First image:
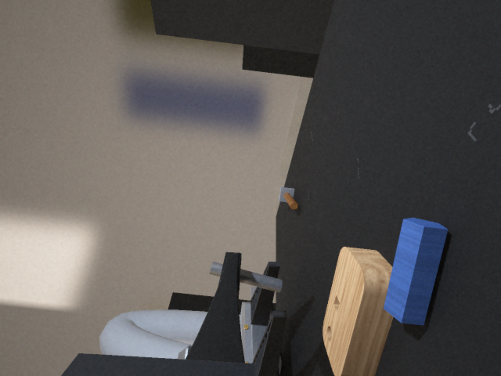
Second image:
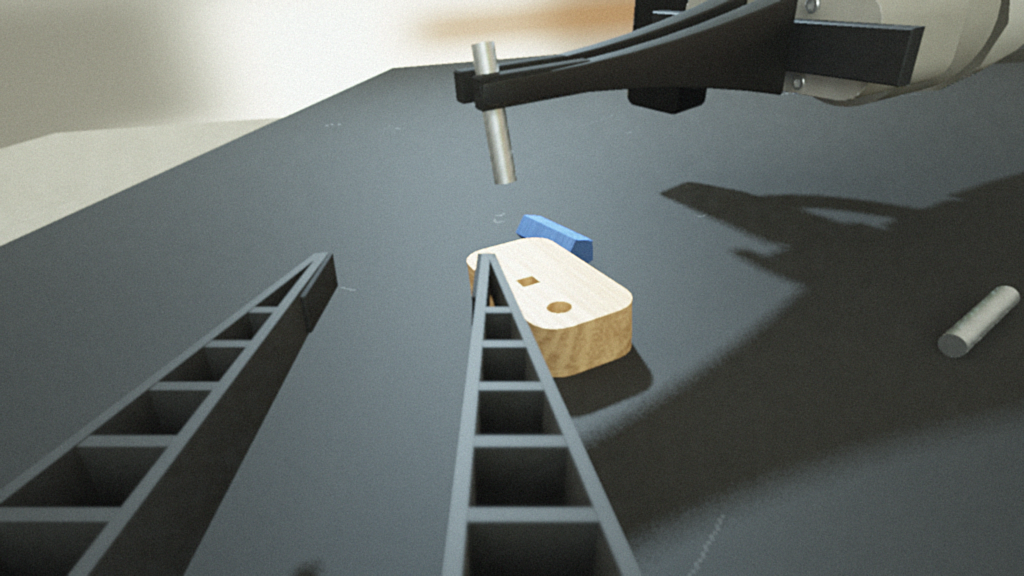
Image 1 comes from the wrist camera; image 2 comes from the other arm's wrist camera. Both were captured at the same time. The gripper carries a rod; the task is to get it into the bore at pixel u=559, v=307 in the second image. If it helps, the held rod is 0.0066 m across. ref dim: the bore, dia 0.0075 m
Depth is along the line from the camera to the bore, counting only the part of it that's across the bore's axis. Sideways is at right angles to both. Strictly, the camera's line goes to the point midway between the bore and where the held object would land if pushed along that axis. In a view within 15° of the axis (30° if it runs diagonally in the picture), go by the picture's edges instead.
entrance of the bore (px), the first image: [329, 333]
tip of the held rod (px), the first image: [280, 286]
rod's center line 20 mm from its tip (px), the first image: [244, 276]
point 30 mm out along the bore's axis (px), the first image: [275, 327]
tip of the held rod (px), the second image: [505, 182]
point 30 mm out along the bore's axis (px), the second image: [553, 206]
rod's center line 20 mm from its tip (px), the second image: [493, 111]
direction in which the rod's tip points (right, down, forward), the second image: [0.16, 0.93, 0.32]
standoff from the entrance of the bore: 30.8 mm
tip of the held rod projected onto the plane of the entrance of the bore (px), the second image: [514, 276]
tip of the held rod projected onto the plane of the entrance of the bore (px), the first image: [337, 292]

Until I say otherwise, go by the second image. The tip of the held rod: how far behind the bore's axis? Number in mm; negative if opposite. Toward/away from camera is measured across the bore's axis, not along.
+21.9

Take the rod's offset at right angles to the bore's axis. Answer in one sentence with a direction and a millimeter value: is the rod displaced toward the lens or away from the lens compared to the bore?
It is displaced 21.9 mm away from the lens.

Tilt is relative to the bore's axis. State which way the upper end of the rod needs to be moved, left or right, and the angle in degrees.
Right, 4.6 degrees

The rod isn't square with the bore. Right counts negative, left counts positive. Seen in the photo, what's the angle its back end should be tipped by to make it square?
-4.6°

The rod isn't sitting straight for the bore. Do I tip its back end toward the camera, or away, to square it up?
Toward

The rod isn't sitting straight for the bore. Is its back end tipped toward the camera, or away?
Away

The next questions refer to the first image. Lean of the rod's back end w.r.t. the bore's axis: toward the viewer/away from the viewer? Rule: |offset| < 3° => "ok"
toward

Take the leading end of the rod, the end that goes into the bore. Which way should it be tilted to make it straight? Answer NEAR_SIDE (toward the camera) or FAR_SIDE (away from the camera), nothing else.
NEAR_SIDE
